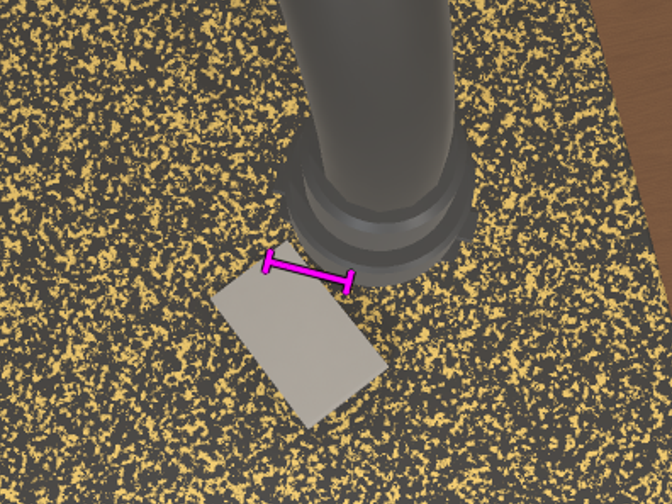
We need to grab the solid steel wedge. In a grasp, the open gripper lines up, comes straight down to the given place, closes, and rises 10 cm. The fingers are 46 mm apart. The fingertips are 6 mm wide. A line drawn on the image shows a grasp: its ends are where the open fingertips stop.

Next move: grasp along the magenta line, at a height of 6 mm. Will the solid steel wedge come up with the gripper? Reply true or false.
false
